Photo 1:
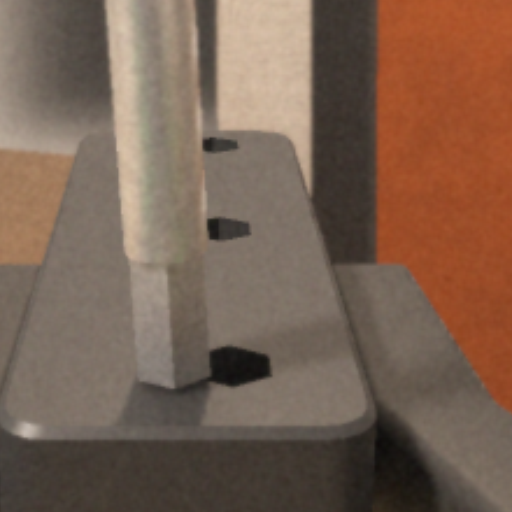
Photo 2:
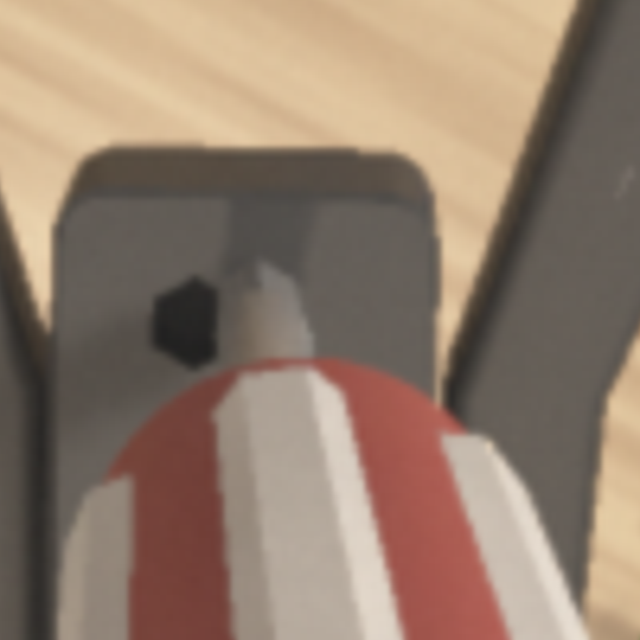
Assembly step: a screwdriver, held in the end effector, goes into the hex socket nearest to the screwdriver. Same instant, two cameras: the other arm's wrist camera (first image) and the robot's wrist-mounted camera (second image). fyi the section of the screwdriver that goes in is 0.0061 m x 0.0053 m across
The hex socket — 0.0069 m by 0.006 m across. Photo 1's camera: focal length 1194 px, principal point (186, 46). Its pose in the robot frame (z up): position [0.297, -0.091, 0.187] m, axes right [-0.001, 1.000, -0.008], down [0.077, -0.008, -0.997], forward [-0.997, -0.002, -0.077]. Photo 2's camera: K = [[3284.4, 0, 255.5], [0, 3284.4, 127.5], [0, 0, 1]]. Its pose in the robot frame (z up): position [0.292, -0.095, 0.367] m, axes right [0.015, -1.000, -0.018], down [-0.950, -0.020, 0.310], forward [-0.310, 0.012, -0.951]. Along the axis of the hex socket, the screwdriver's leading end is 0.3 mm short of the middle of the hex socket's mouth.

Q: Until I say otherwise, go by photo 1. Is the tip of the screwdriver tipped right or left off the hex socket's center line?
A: right

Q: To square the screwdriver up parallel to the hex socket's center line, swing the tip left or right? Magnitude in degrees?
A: 3.3 deg left

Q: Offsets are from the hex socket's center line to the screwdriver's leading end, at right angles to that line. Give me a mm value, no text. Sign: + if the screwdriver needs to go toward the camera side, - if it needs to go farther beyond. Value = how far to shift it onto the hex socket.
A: -1.8

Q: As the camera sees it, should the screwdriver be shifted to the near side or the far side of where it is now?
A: the far side
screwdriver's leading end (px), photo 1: (174, 372)
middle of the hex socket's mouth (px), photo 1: (231, 365)
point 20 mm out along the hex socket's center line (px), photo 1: (233, 110)
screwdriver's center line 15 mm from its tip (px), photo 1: (162, 181)
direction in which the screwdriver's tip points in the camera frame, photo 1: [0.06, 0.97, 0.23]
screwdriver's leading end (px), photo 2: (256, 301)
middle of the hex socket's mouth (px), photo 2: (194, 323)
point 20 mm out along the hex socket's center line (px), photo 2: (181, 400)
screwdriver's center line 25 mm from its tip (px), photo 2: (270, 390)
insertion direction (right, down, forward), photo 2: [0.02, -0.18, 0.98]
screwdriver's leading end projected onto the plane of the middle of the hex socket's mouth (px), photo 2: (256, 300)
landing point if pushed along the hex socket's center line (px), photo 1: (174, 376)
